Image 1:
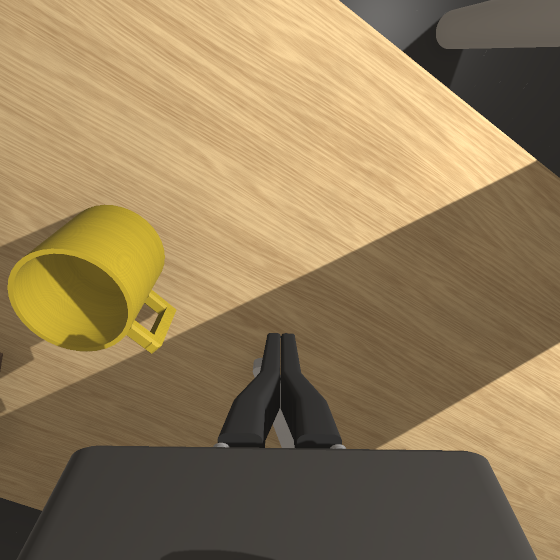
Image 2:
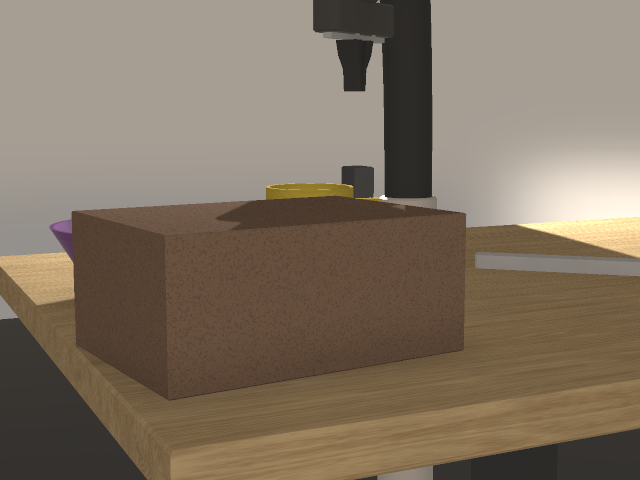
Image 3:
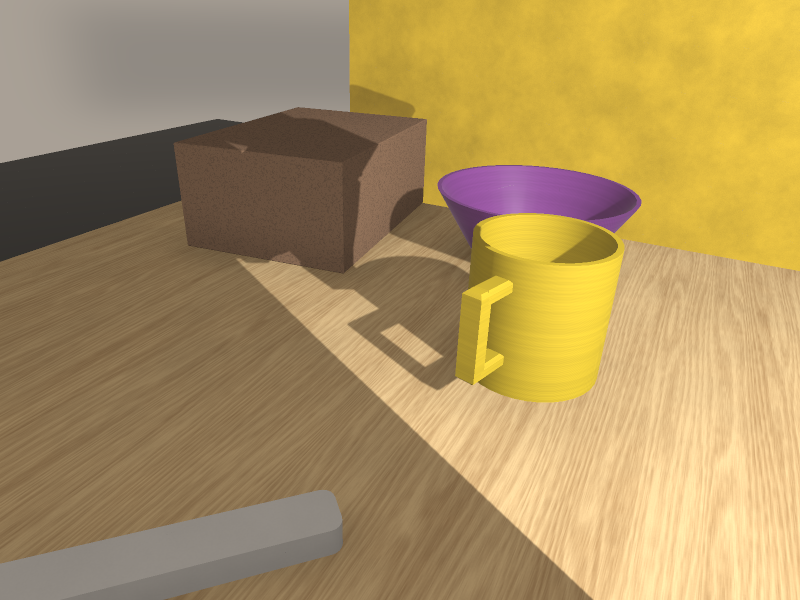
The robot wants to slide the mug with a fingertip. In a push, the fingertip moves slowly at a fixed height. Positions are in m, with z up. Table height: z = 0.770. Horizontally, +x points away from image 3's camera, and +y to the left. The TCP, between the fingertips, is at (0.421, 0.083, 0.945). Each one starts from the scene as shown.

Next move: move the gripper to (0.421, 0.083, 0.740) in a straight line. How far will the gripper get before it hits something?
About 0.176 m

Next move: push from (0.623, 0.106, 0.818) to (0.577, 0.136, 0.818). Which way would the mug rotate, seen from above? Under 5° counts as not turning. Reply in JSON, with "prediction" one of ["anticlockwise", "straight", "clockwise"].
{"prediction": "anticlockwise"}

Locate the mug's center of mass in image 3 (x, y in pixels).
(530, 316)

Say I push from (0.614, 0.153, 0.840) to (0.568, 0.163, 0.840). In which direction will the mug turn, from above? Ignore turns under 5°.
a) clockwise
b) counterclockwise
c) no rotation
b
